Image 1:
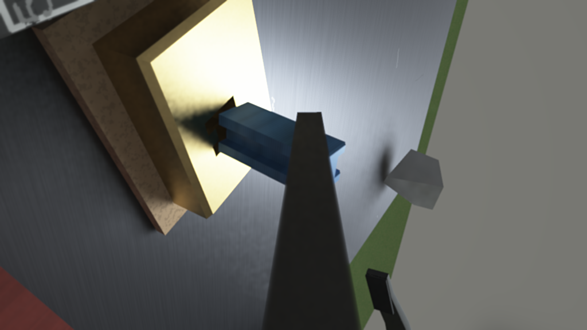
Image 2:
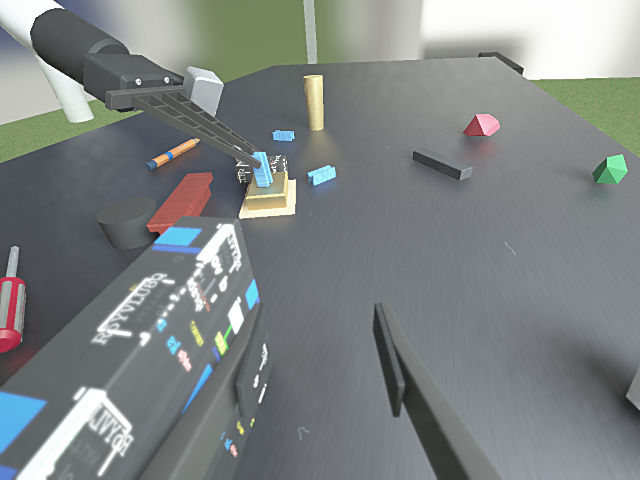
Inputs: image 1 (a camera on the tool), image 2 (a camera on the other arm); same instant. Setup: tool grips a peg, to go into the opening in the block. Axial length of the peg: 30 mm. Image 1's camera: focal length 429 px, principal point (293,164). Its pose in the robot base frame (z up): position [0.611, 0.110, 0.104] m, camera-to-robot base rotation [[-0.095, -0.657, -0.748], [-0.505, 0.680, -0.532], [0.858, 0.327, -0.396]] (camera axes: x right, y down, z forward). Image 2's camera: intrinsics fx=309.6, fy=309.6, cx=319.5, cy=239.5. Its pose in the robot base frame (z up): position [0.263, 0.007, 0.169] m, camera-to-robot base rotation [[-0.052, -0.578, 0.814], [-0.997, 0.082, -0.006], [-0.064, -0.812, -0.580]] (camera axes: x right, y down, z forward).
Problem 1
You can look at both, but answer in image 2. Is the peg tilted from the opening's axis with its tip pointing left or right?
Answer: Right

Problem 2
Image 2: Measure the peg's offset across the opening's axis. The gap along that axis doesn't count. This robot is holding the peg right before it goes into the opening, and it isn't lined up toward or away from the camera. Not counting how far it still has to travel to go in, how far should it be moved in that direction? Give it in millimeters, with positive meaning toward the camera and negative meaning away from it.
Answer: -1.4 mm

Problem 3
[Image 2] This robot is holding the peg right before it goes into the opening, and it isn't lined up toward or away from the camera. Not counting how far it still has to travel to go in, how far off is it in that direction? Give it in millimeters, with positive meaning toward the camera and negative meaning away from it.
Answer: +1.4 mm

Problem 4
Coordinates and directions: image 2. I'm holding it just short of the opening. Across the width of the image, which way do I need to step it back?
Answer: To the left.

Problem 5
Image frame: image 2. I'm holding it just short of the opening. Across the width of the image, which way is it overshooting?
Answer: To the right.

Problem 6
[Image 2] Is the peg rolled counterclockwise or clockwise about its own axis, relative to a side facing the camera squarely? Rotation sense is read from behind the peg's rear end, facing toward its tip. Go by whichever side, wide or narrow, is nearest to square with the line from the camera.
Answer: Clockwise

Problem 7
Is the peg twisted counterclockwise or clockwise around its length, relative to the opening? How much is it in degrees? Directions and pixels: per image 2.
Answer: Clockwise, 19.1°

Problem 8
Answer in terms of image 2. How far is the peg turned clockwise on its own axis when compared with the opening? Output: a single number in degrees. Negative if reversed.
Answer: 19.1
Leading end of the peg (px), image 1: (232,125)
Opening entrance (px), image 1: (224,126)
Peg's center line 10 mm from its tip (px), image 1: (262,139)
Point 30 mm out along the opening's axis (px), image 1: (329,164)
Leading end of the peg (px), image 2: (265,184)
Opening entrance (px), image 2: (263,184)
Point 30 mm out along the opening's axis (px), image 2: (258,154)
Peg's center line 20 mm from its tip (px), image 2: (260,164)
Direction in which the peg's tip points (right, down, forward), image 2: [0.15, 0.80, 0.58]
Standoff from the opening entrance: 0.7 mm
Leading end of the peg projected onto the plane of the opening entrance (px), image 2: (265,185)
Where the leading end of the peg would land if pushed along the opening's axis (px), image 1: (229,124)

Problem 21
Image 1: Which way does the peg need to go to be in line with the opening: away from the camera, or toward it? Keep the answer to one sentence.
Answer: It needs to go toward the camera.

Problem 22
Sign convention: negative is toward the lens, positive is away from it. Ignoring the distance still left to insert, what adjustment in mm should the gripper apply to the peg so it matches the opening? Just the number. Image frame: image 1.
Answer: -2.1
